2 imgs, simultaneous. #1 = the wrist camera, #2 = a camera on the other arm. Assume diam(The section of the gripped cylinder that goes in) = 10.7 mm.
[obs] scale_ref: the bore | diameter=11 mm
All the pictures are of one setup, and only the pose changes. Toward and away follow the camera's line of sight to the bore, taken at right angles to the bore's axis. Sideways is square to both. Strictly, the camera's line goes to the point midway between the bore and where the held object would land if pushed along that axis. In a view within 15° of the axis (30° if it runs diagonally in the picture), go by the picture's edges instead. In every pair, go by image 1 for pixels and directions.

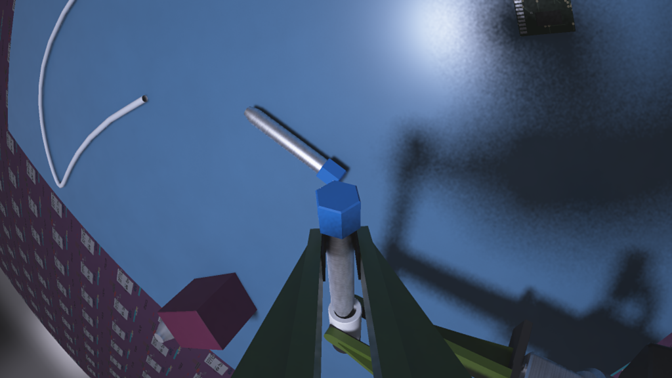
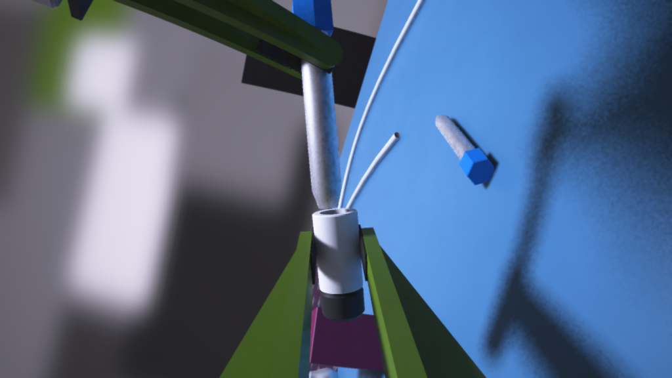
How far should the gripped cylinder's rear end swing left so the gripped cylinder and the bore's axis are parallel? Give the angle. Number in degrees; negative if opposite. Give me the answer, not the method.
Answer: 0.0
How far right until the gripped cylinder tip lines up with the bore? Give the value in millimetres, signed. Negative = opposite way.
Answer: +1.0
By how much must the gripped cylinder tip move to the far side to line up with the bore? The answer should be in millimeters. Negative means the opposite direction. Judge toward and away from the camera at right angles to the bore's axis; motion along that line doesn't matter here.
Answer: +1.8

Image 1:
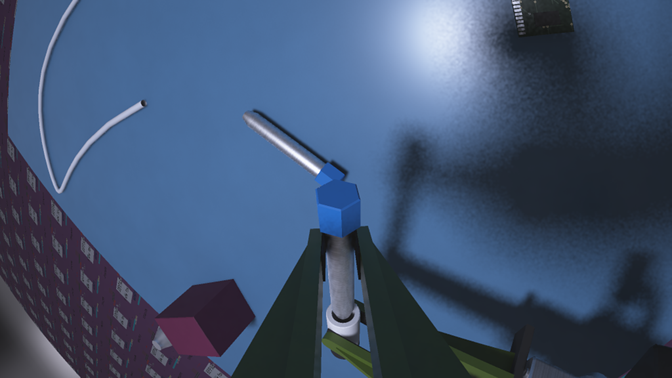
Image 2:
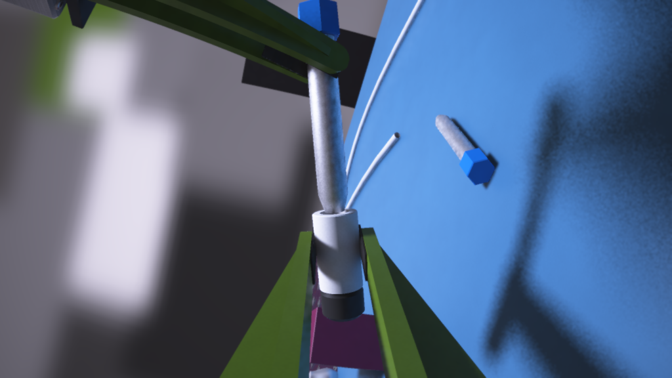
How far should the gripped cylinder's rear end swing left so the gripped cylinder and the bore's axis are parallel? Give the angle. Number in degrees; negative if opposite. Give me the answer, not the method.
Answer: 0.0
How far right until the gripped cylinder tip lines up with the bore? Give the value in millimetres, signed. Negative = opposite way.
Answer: 0.0
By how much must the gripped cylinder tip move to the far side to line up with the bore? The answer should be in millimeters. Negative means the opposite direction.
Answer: 0.0

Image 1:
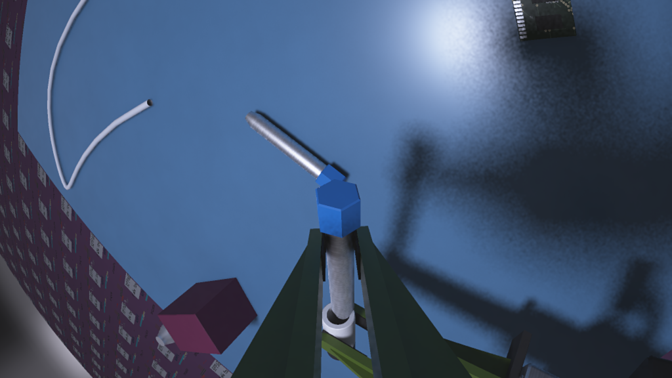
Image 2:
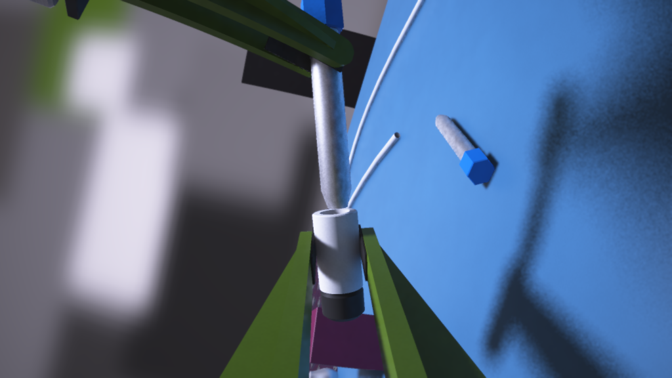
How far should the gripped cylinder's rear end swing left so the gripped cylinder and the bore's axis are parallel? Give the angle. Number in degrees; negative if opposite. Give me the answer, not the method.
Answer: +0.4
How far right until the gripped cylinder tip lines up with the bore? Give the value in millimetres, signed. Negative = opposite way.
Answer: -2.4
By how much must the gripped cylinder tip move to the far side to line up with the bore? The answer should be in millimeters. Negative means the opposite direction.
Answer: +0.2

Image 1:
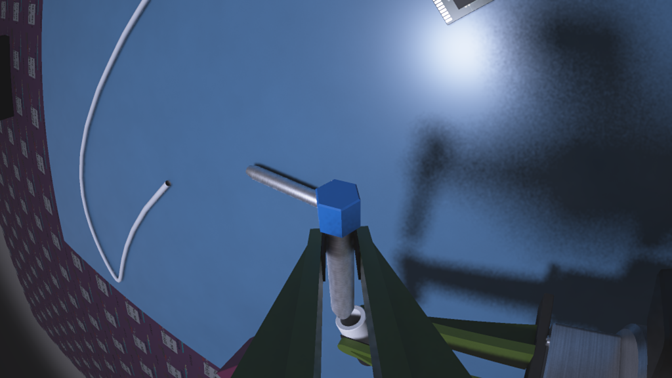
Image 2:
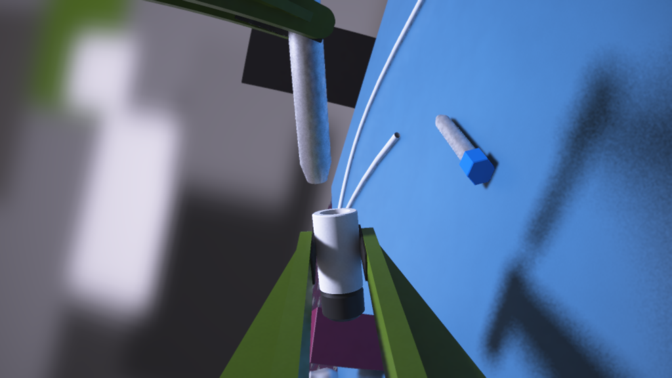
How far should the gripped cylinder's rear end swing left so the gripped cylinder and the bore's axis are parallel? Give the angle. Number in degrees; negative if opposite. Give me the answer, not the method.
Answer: +12.8
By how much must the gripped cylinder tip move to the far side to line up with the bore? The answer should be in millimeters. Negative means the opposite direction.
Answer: +5.5

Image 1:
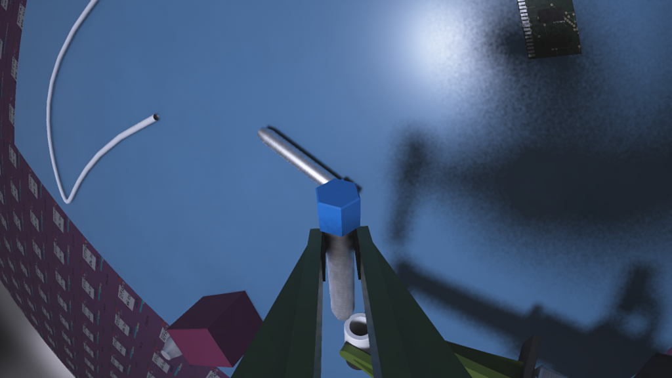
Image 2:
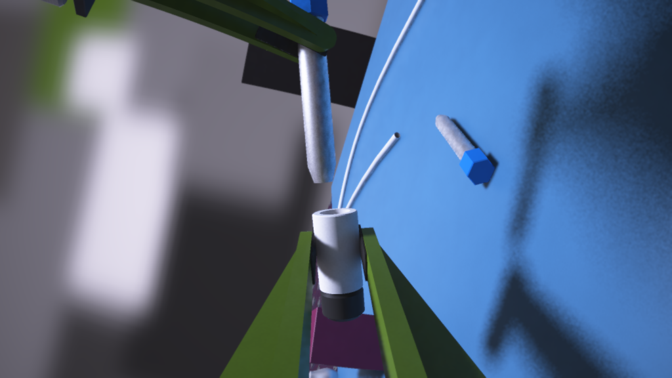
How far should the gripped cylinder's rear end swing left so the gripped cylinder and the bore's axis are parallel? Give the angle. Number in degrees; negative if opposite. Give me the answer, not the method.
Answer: 0.0
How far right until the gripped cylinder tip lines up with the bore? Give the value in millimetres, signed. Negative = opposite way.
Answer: +8.2
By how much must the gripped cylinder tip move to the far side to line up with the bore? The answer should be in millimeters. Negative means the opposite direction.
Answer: -0.8

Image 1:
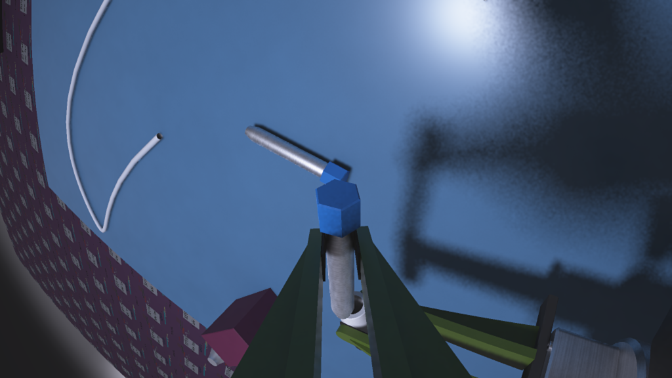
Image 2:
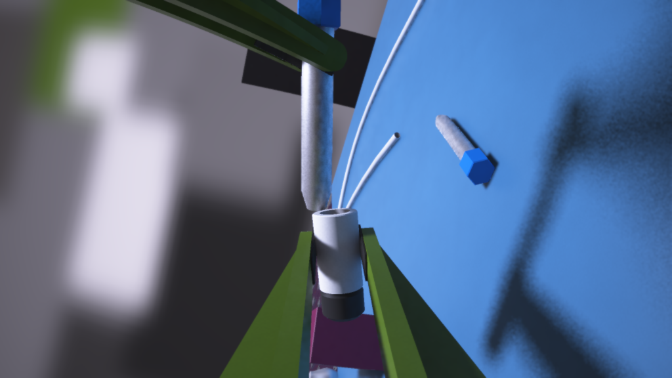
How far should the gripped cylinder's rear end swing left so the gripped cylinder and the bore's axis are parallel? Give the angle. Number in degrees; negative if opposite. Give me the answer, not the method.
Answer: +11.4
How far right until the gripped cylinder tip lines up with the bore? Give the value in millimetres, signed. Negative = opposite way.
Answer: +5.5
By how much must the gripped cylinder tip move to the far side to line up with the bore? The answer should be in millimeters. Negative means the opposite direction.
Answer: +3.4
